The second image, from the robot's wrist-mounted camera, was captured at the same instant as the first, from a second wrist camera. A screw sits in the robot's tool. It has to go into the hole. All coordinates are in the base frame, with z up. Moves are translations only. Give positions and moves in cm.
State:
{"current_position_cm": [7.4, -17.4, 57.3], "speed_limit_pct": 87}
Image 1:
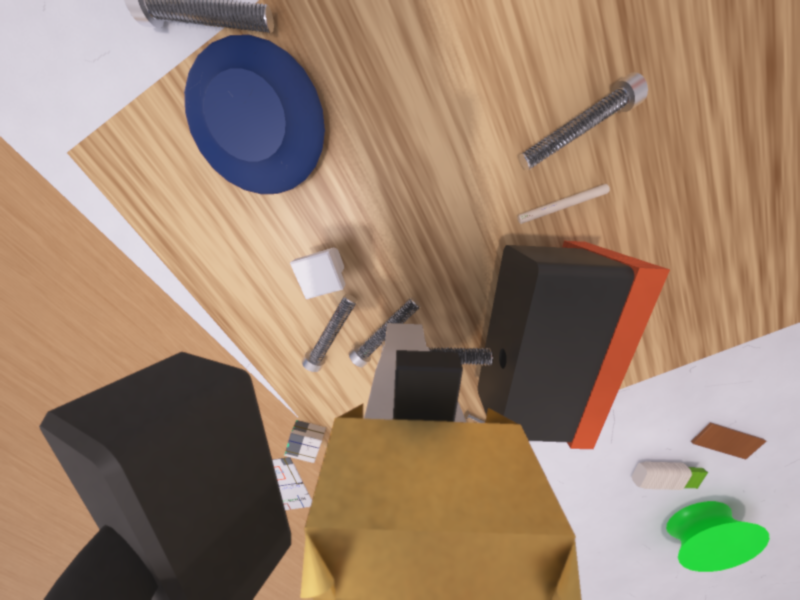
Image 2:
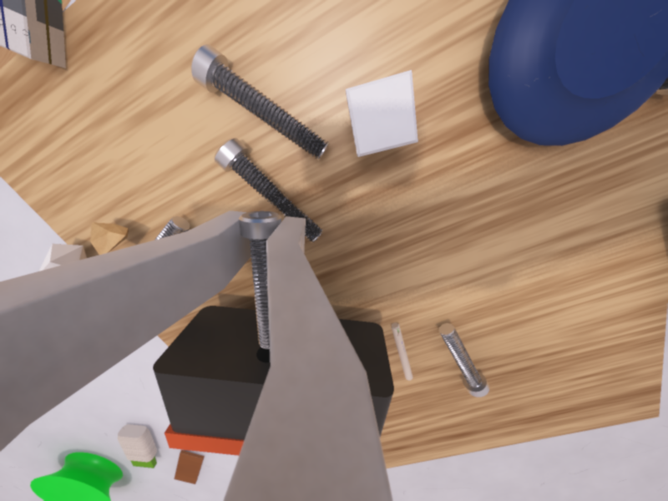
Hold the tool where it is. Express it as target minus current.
[0.0, 0.0, 0.0]
